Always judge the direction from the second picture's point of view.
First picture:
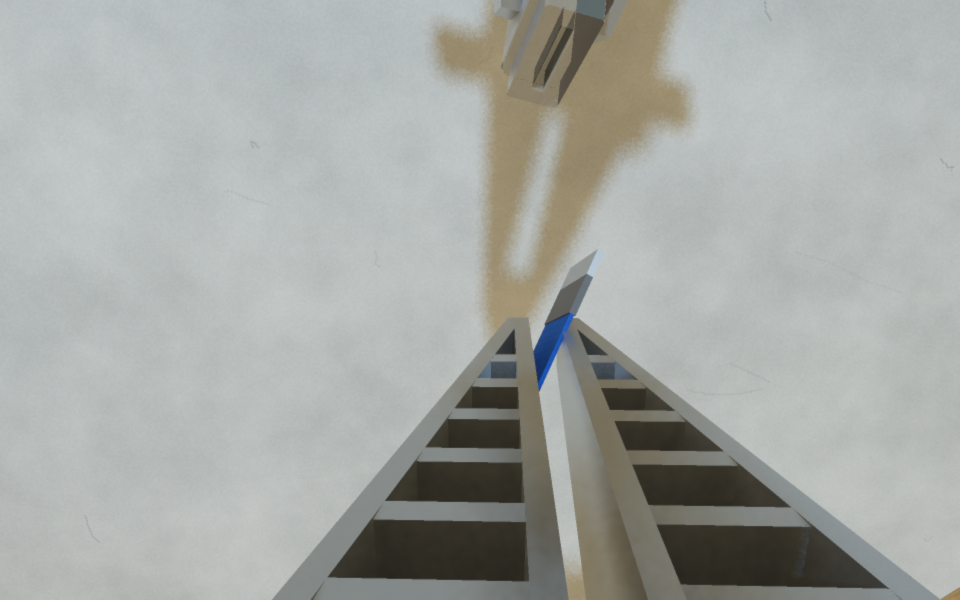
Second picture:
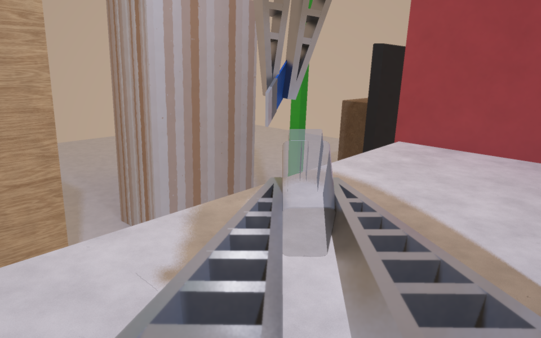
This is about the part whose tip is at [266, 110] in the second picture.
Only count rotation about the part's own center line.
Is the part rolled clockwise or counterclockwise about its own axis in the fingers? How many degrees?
Counterclockwise, 13°
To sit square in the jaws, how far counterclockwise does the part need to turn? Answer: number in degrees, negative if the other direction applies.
-13
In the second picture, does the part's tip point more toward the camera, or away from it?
Toward
